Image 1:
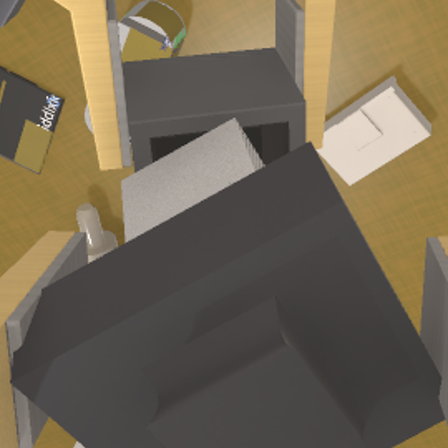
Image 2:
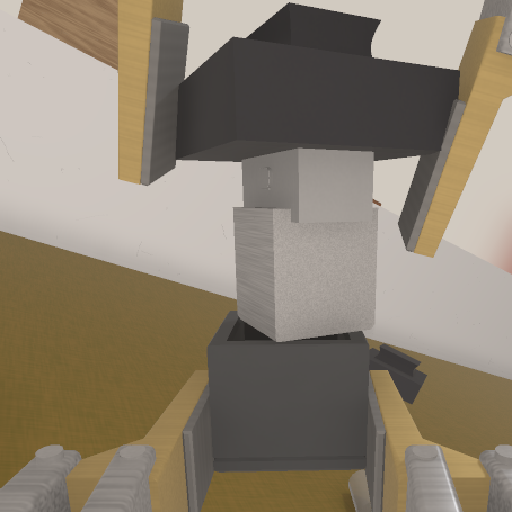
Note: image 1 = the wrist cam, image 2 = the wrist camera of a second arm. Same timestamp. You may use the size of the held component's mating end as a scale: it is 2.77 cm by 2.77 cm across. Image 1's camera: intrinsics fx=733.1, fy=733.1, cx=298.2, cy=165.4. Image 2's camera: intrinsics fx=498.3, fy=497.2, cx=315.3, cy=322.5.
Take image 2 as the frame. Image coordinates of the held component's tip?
[303, 324]
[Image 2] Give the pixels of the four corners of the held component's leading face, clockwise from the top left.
[240, 319], [323, 309], [370, 329], [277, 342]
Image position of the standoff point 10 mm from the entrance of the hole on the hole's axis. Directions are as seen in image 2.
[289, 288]
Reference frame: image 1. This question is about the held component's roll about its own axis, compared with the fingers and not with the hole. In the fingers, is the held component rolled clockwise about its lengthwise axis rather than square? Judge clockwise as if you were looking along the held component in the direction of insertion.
No
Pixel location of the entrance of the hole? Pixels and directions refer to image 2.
[289, 324]
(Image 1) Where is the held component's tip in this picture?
[208, 191]
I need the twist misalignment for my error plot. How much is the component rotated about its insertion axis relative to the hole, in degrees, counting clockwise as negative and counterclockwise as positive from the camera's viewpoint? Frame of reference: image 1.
25.4°
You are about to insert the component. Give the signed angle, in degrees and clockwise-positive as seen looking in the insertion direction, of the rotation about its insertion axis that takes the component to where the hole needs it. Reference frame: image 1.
+25.4°
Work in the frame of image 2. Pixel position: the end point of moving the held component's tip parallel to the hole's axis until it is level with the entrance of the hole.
[303, 324]
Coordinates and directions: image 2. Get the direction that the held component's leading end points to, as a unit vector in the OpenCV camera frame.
[0.00, 0.97, 0.24]
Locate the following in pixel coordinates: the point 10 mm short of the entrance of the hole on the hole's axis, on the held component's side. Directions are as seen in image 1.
[231, 213]
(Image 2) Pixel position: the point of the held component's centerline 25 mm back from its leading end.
[302, 230]
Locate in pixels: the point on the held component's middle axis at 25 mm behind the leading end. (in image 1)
[226, 260]
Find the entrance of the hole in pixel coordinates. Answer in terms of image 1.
[224, 188]
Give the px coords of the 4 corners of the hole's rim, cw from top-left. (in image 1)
[155, 141], [284, 125], [286, 229], [167, 247]
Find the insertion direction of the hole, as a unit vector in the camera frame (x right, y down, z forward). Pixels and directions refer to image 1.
[-0.24, -0.50, 0.83]
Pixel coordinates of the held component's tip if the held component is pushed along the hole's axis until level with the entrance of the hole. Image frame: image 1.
[208, 191]
